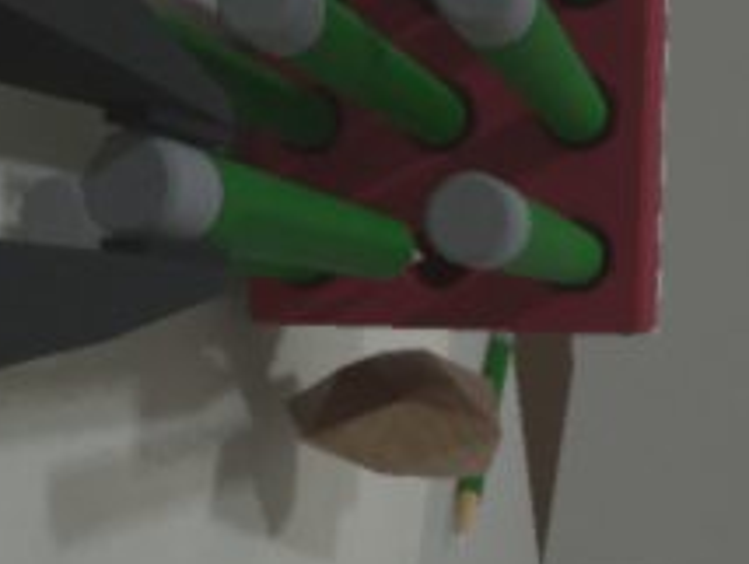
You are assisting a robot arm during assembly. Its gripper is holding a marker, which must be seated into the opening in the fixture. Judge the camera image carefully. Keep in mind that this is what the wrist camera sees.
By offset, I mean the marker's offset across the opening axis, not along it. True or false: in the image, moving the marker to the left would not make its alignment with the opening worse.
False

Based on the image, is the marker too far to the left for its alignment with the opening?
Yes

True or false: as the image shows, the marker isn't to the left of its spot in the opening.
False
